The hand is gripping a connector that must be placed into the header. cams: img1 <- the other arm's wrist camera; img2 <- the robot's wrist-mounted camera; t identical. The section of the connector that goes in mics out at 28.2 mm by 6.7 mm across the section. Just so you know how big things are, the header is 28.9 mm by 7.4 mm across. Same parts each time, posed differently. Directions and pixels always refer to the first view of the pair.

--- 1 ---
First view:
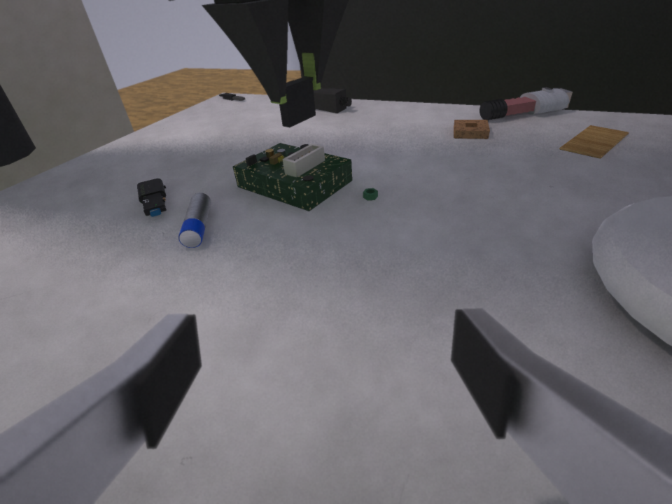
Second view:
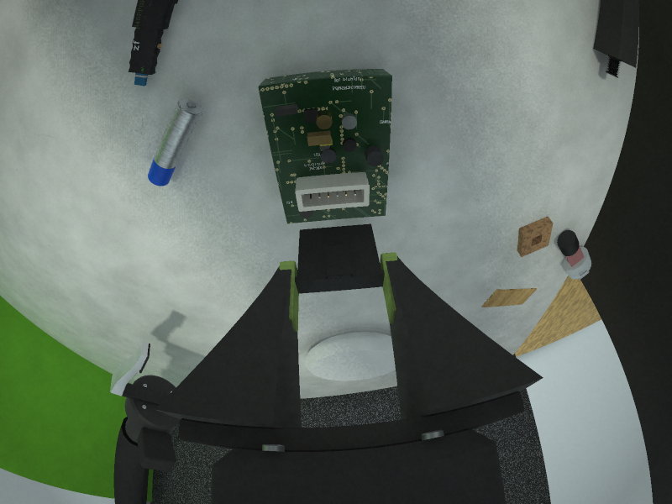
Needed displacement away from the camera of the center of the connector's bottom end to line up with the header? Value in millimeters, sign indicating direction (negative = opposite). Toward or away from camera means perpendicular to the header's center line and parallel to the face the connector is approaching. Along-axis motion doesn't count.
0.0
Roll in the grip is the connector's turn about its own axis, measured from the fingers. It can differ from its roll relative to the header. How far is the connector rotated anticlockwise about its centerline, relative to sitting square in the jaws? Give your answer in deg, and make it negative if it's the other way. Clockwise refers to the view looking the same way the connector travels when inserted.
0
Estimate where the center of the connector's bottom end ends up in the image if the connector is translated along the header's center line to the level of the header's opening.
(303, 152)
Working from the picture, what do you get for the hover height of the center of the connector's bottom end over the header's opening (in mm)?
23.4

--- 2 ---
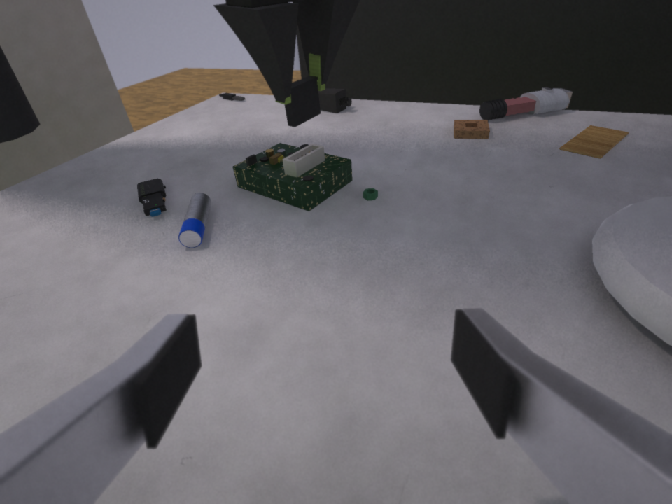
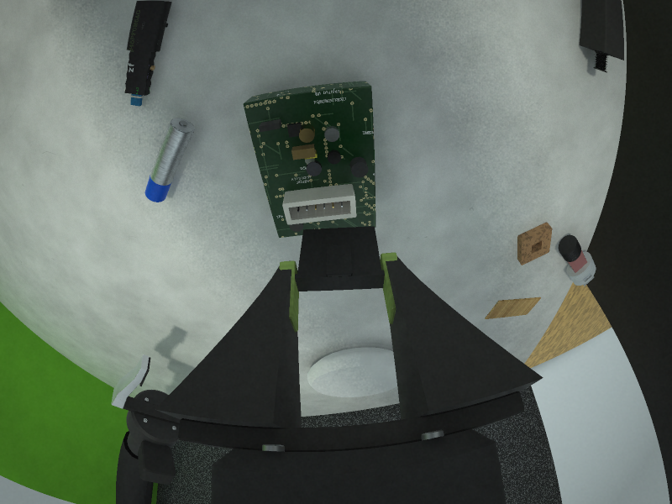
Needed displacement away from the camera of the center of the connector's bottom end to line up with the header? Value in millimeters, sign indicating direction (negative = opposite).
-7.5
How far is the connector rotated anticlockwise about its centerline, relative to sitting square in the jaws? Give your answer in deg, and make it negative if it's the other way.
0
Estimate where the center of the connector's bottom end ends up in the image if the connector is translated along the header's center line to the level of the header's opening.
(308, 148)
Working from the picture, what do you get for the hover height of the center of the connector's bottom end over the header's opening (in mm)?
21.6
